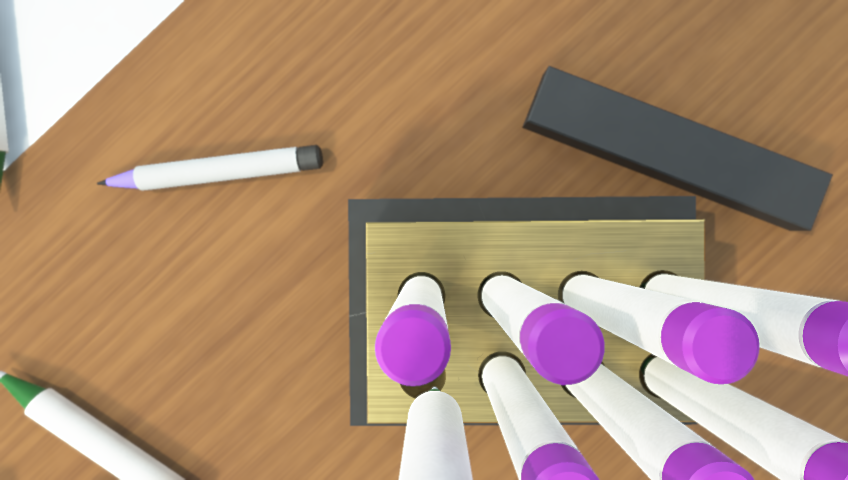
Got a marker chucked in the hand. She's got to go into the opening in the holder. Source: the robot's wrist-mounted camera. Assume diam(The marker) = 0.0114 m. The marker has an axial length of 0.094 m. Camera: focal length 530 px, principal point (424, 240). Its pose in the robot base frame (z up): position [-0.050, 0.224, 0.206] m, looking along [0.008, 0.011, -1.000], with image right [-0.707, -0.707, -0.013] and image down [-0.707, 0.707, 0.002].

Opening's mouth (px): (422, 375)
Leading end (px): (434, 389)
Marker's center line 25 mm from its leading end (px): (435, 422)
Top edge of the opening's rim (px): (422, 351)
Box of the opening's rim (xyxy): [398, 352, 445, 399]
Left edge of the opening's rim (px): (398, 375)
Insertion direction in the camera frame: [0.01, 0.00, 1.00]
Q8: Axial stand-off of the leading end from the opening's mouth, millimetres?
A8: Hard to tell from nearly end-on: about 11 to 28 mm. A side view would settle it.
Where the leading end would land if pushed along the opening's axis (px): (434, 372)
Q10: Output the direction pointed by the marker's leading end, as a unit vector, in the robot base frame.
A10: [-0.01, 0.00, -1.00]
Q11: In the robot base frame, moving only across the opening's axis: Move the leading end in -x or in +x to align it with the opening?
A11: +x
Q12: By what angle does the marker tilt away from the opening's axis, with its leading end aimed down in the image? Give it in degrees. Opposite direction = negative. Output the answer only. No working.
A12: 0
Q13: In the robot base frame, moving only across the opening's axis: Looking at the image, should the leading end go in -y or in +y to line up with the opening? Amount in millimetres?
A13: +y, 3.2 mm
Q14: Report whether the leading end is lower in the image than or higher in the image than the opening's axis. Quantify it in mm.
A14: Higher, 1.0 mm
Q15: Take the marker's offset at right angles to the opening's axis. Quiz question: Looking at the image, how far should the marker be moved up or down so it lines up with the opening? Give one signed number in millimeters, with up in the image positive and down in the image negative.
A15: -1.0 mm
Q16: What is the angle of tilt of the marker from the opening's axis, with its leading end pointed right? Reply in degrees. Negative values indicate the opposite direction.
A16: 0
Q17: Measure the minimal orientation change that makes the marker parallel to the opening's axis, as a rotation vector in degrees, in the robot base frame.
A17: [0, 0, 0]
